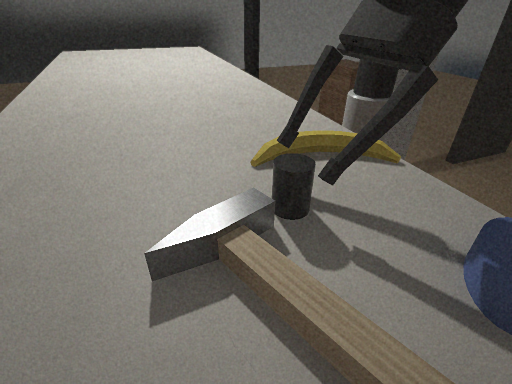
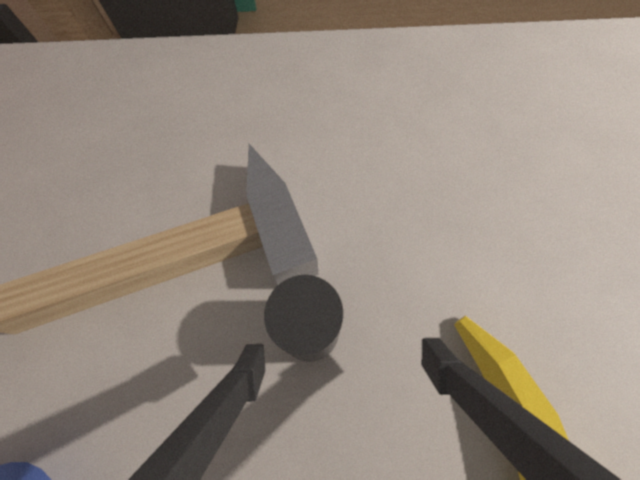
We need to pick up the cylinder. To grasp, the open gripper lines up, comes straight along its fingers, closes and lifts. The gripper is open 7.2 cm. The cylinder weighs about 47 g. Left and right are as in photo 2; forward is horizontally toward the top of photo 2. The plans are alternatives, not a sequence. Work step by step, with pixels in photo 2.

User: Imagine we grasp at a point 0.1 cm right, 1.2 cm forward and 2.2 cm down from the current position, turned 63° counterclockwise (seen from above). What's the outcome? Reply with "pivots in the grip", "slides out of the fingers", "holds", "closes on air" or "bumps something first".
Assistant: Open fingertips: [314, 404] and [365, 278]
Their height above the table: 1.7 cm
Way in: clear.
The fingers overlap it by 0.5 cm from their tips.
They meet a corner or a slope.
That's too steep for friction to hold.
Answer: slides out of the fingers

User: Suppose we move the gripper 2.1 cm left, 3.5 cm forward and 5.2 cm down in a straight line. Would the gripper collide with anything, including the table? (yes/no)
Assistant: Path of the gripper's tip: [342, 354] to [306, 306]
Height above the table: 4.0 cm to -1.3 cm
After 4.6 cm, a finger hits the table at [384, 325].
Answer: yes

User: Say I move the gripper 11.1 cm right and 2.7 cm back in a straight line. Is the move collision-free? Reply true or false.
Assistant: Path of the gripper's tip: [342, 354] to [617, 424]
Height above the table: 4.0 cm to 4.0 cm
After 0.9 cm, a finger hits the cylinder at [281, 349].
Answer: false

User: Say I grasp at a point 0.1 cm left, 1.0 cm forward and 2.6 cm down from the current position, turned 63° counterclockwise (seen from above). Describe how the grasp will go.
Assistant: Open fingertips: [309, 406] and [360, 282]
Their height above the table: 1.4 cm
Way in: clear.
The fingers overlap it by 0.9 cm from their tips.
They meet a corner or a slope.
That's too steep for friction to hold.
Answer: It slips out as the fingers close.
